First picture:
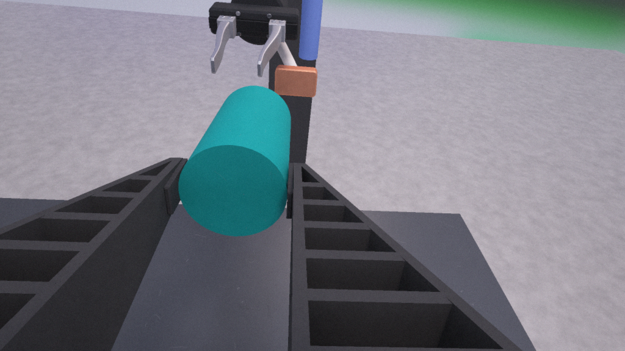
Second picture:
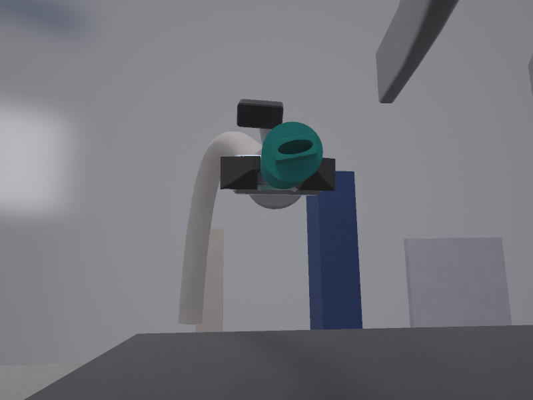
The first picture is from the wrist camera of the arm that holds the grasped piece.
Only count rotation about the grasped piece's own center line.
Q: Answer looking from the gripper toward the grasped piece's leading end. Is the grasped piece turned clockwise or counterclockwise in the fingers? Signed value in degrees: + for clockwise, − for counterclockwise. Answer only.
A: 11

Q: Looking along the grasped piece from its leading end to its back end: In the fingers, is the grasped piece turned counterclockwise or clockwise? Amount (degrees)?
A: 11° counterclockwise
